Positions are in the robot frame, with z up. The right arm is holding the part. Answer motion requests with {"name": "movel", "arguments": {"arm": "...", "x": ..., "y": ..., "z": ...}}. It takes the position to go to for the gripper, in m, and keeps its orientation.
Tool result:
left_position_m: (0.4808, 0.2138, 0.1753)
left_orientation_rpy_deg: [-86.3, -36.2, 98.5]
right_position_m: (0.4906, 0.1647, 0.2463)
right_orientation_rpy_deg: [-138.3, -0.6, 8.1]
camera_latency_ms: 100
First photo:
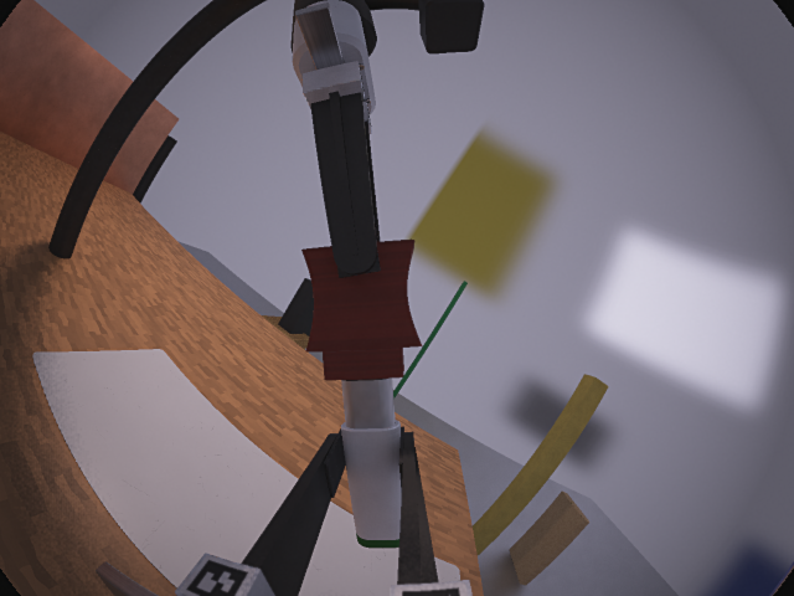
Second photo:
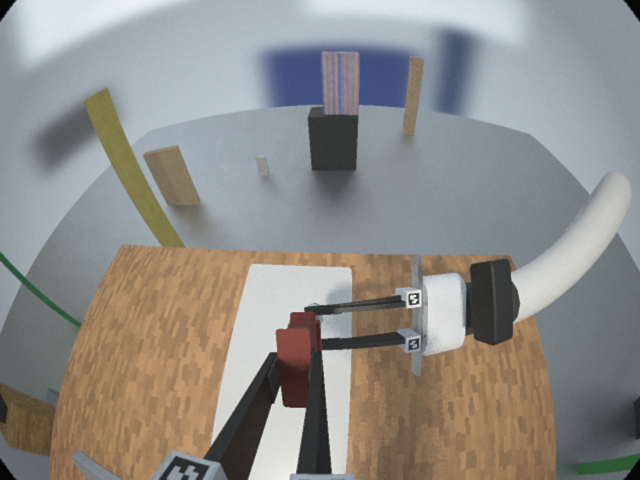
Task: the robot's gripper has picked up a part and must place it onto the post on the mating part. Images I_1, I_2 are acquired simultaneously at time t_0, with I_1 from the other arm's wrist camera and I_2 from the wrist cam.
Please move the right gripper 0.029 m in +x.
{"name": "movel", "arguments": {"arm": "right", "x": 0.5196, "y": 0.1647, "z": 0.2463}}
